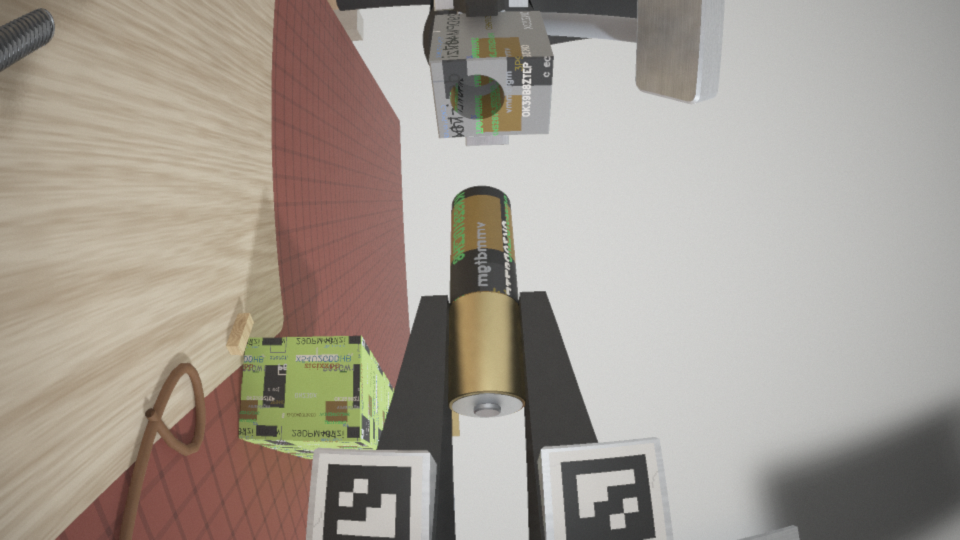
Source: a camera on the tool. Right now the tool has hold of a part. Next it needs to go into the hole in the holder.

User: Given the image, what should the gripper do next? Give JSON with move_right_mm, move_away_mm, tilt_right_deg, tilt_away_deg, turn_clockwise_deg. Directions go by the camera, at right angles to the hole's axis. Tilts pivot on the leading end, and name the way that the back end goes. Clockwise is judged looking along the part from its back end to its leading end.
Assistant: {"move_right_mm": -0.2, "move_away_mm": 0.0, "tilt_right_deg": 0, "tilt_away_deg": 0, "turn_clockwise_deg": 0}
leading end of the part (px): [481, 205]
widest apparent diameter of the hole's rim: 55 px
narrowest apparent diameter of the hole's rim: 45 px
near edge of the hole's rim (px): [476, 74]
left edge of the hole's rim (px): [449, 98]
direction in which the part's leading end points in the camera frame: [-0.02, -0.81, 0.59]
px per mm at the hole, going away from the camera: 2.6
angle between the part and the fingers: 0.2°
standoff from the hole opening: 46.7 mm
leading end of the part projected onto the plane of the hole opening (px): [477, 97]
